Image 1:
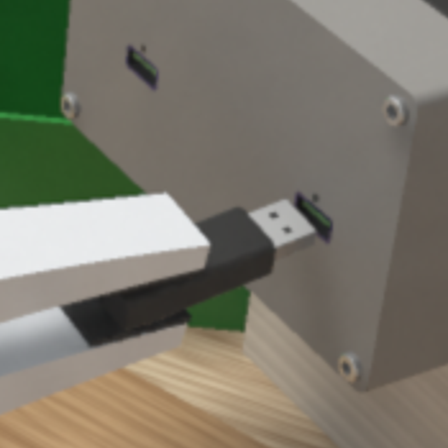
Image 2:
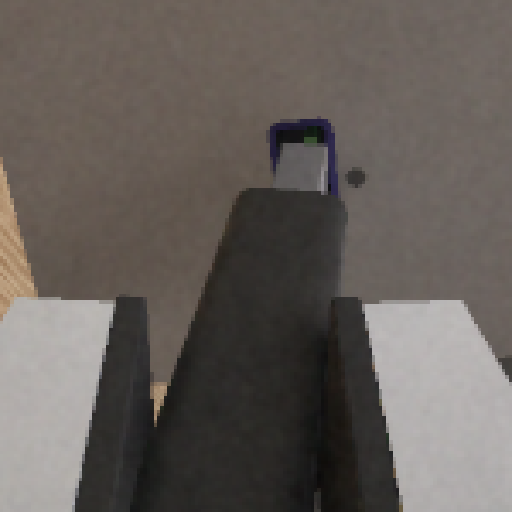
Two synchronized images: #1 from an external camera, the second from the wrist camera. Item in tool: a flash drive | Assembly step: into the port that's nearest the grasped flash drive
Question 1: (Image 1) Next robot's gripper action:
Tilt the flash drive's back end 5 degrees up in the image and 4 degrees towards the camera, pivoting on its tip. Turn it 7 degrees counterclockwise, as seen from its back end. Then slide it straight in.
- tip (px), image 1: (300, 221)
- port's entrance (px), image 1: (312, 217)
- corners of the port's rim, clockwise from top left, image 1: (297, 193), (331, 222), (327, 241), (294, 212)
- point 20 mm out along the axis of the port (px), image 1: (239, 239)
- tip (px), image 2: (303, 195)
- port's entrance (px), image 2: (305, 181)
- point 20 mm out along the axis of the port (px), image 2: (306, 292)
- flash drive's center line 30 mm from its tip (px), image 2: (258, 394)
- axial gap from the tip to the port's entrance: 3.2 mm
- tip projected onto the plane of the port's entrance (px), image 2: (303, 180)
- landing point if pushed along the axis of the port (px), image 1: (312, 218)
